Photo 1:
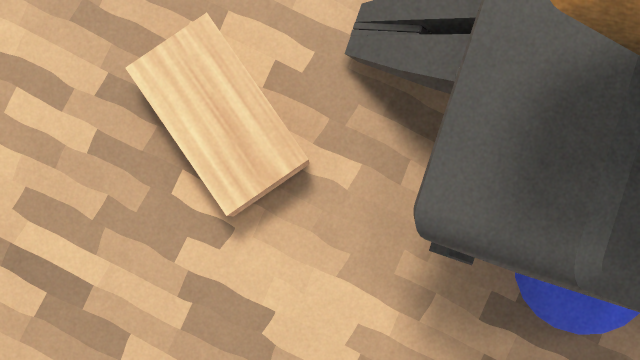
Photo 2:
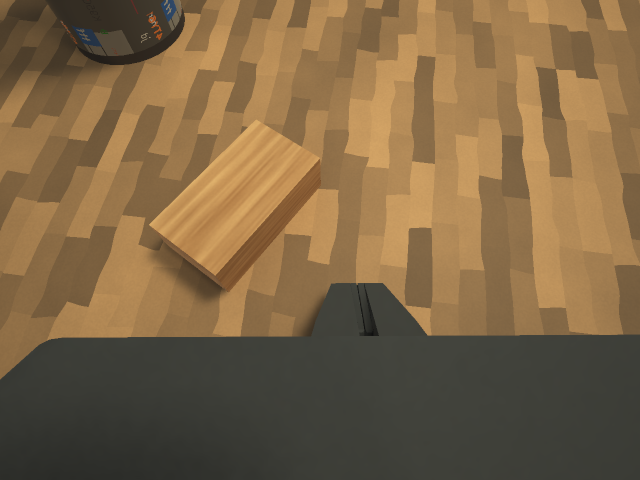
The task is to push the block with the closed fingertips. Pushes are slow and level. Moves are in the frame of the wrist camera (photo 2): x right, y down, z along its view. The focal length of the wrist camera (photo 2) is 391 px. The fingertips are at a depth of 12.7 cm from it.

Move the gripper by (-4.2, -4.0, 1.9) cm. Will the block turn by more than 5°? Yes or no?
Yes
